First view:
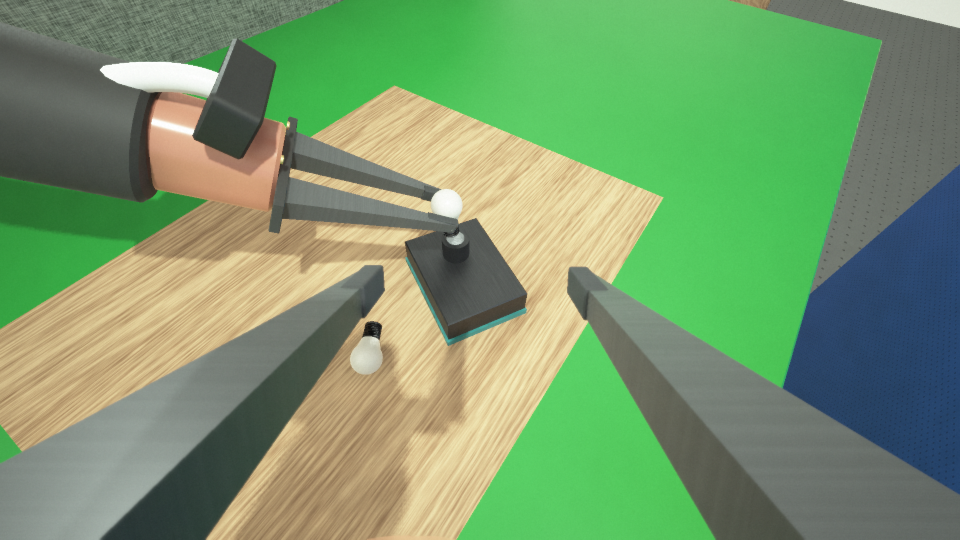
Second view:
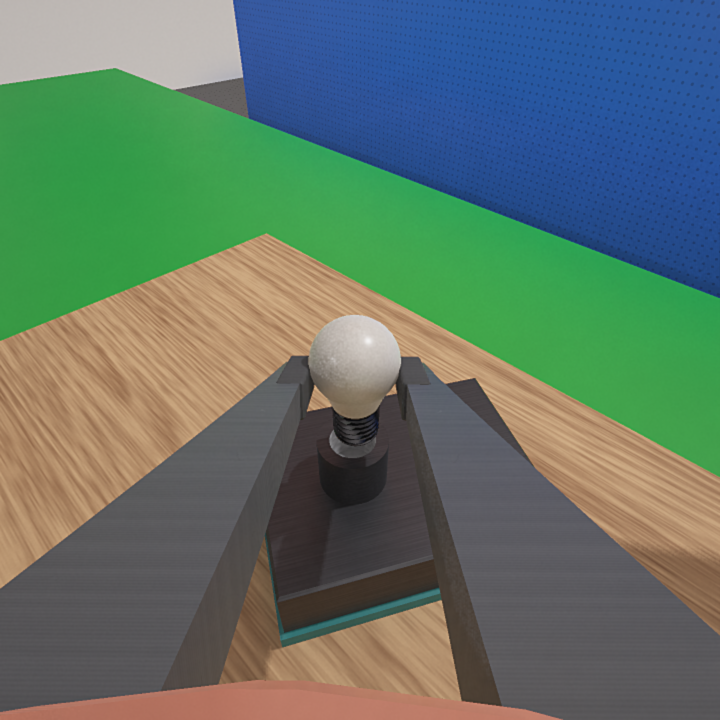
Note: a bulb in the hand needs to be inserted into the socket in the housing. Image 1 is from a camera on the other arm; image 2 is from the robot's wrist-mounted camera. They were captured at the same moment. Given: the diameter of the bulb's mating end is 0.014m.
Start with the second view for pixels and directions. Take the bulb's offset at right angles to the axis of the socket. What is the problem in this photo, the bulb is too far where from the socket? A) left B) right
B
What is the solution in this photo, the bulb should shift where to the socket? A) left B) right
A
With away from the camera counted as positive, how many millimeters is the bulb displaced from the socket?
-3.6 mm
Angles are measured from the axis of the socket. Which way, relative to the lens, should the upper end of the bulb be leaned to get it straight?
Away from the lens
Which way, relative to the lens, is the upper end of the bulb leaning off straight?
Toward the lens
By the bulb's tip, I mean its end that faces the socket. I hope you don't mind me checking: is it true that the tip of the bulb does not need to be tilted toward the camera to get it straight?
No
